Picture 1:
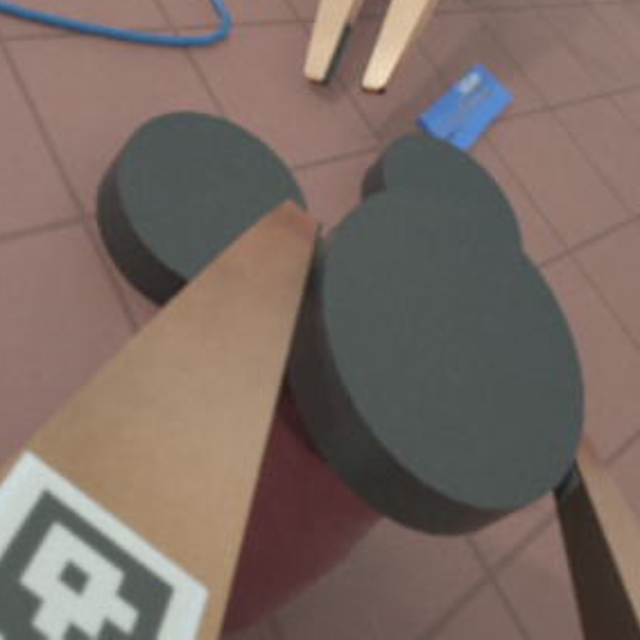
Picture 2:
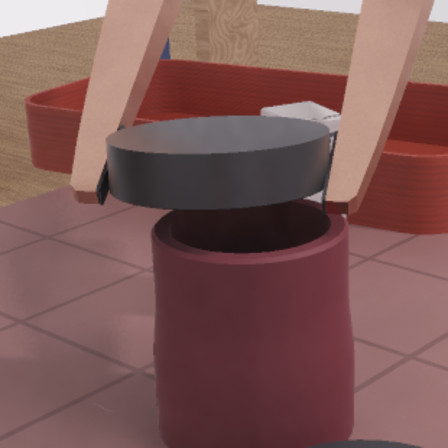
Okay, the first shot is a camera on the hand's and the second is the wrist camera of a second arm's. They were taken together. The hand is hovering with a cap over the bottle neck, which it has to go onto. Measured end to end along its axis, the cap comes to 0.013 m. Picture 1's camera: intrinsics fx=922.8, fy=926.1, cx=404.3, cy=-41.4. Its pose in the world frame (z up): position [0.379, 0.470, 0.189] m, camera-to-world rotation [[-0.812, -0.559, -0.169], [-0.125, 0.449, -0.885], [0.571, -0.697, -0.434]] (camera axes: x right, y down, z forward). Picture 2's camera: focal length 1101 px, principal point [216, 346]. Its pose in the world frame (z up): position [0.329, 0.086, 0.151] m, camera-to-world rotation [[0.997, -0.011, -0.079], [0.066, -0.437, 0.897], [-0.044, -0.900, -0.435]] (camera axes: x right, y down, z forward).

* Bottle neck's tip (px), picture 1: [360, 349]
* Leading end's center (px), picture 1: [417, 362]
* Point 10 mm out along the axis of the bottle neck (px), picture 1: [390, 321]
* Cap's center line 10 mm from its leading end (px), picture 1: [450, 338]
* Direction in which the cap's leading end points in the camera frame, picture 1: [-0.56, 0.65, 0.52]
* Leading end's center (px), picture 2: [219, 185]
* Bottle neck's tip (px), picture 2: [249, 224]
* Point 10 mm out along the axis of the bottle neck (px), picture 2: [248, 186]
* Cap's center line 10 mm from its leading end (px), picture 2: [217, 145]
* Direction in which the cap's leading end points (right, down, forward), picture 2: [0.04, 0.94, 0.35]
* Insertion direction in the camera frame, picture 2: [0.04, 0.90, 0.43]
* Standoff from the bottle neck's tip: 9.1 mm
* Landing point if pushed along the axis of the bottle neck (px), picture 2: [221, 219]
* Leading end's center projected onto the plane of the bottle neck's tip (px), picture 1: [389, 387]

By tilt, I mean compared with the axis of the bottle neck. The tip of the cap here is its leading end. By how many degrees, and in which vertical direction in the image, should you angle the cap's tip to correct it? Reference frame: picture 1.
3° down

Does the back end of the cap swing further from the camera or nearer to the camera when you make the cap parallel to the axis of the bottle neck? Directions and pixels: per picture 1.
Further

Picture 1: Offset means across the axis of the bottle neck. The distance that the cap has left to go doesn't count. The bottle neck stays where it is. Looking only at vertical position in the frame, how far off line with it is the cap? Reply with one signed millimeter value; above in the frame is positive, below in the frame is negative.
-8.5 mm
